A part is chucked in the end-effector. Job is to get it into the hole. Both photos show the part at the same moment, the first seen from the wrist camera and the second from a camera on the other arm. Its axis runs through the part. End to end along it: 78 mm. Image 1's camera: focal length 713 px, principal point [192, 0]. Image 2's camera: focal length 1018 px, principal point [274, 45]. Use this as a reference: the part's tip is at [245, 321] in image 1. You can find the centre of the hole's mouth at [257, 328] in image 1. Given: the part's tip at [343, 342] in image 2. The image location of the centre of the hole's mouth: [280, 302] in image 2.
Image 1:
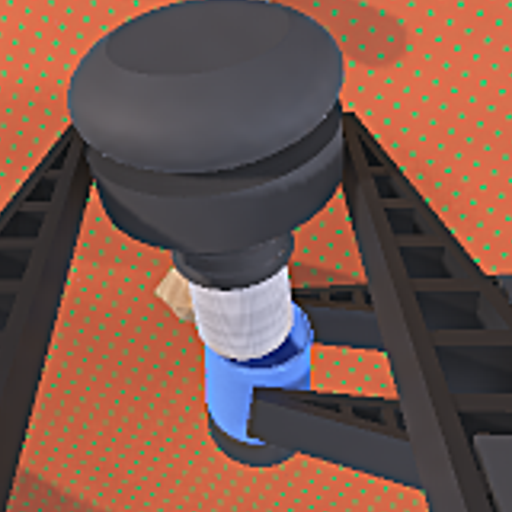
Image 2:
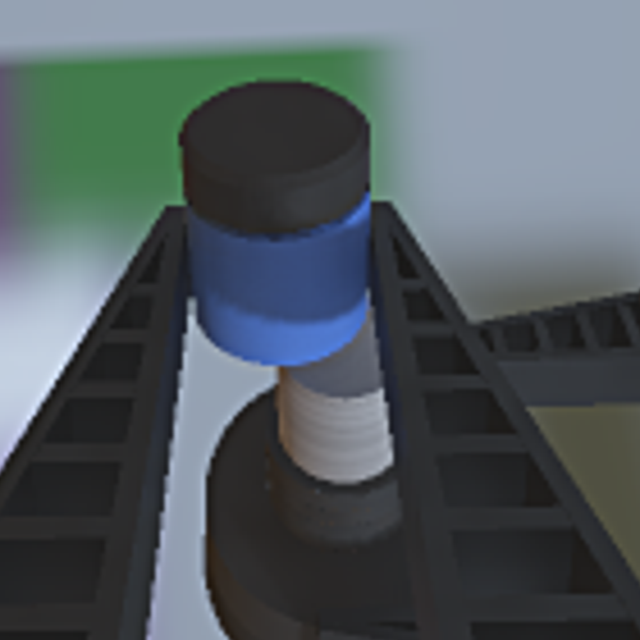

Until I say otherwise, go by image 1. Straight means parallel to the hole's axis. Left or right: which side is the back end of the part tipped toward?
Left

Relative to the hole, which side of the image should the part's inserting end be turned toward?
Left

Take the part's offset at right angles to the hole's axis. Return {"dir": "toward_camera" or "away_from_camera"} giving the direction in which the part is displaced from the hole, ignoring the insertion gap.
{"dir": "toward_camera"}

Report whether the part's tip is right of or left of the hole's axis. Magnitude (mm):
3.0 mm left

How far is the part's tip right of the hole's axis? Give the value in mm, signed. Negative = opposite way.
-3.0
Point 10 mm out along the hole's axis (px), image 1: [257, 298]
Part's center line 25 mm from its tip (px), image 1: [231, 238]
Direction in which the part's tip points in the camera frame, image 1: [0.15, 0.92, 0.35]
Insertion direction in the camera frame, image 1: [0.03, 0.93, 0.36]
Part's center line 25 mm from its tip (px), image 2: [342, 428]
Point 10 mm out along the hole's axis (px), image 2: [282, 347]
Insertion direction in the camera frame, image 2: [-0.03, -0.87, -0.48]
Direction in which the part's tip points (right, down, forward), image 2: [-0.03, -0.81, -0.59]
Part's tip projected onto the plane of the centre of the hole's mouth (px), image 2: [343, 285]
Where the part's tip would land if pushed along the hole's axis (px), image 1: [245, 360]

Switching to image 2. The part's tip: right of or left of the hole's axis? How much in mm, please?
10.3 mm right

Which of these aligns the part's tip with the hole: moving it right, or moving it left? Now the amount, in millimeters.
10.3 mm left
